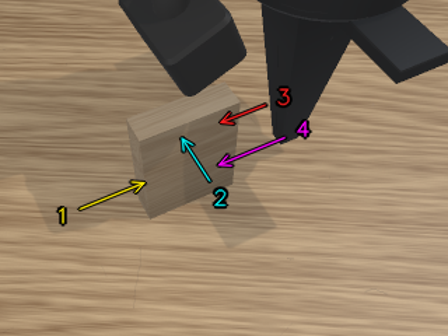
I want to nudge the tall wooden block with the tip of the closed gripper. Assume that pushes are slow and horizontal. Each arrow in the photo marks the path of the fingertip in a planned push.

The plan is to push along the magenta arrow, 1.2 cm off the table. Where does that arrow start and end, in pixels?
From [284, 137] to [219, 164]

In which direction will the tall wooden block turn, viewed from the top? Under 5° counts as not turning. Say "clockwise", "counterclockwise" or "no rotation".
no rotation
